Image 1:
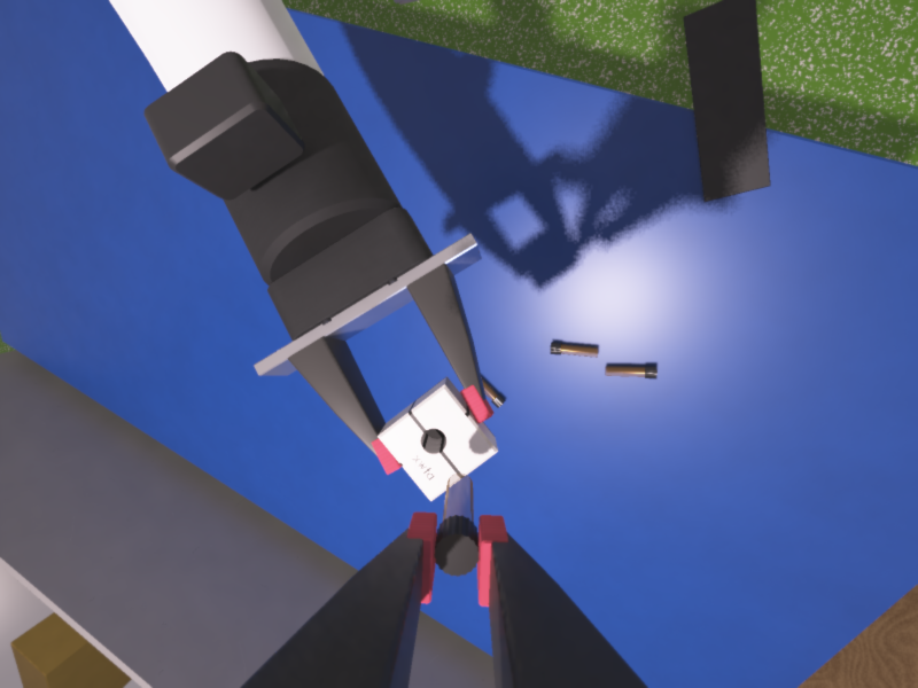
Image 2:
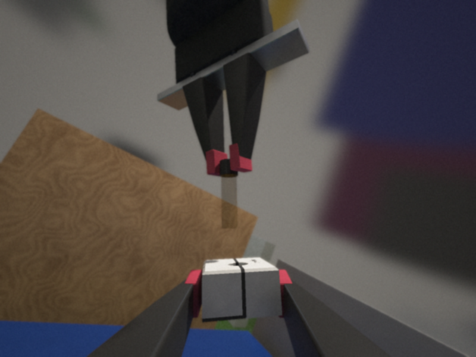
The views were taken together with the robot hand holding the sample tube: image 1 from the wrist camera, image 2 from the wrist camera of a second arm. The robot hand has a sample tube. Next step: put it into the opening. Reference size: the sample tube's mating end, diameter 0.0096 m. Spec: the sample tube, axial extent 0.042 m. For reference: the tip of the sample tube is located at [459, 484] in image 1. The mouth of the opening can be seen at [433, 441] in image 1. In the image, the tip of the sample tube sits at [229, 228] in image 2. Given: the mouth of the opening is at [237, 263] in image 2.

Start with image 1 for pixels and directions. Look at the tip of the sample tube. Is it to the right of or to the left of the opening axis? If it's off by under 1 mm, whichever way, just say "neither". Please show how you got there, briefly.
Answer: Tip at [459, 484], opening at [433, 441]
Gap along the axis ≈ 18.1 mm
Pushed straight in, it lands at [460, 464]
Its miss has a component of 29.4 px to the right
Scale that way ≈ 2.45 px/mm
Offset = 29.4 / 2.45 = 12.0 mm
=> right
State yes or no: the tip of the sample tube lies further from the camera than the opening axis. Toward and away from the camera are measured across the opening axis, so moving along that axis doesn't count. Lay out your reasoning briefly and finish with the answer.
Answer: Image 1: tip at [459, 484], opening at [433, 441]
Image 2: tip at [229, 228], opening at [237, 263]
Let g be the gap along the axis, d the offset away from image 1's camera, and s the offset to the right in image 1
s ≈ 12.0 mm
In image 1 it looks 12.8 mm out along the axis: 0.33 g + 0.94 d - 0.1 s = 12.8
In image 2 it looks 20.1 mm out along the axis: 0.99 g + 0.13 d + 0.1 s = 20.1
Solving: g = 18.0 mm, d = 8.6 mm
=> yes
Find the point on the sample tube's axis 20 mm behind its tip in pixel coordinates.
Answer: [458, 511]
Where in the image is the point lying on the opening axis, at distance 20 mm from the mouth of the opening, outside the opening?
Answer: [429, 459]
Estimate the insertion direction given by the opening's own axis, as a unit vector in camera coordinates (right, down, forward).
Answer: [0.02, -0.10, 1.00]
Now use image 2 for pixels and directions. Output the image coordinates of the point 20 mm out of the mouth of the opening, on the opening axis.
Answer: [236, 224]
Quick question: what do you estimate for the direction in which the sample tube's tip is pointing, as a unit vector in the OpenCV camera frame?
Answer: [0.02, 0.98, -0.22]
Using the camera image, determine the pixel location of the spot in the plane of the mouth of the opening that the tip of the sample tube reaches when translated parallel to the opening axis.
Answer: [230, 259]
